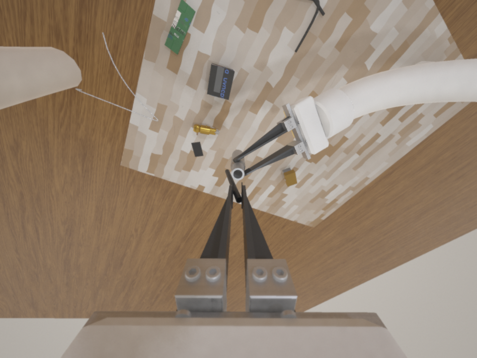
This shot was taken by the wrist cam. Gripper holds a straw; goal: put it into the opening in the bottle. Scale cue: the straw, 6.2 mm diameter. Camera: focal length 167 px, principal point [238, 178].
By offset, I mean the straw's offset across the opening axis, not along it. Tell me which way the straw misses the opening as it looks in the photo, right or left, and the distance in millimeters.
Left, 16.1 millimeters

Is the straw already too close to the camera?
Yes

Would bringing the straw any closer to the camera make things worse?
Yes

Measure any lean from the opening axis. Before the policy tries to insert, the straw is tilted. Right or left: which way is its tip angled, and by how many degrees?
Left, 11 degrees

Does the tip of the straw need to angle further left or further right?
Further right

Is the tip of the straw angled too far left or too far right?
Too far left
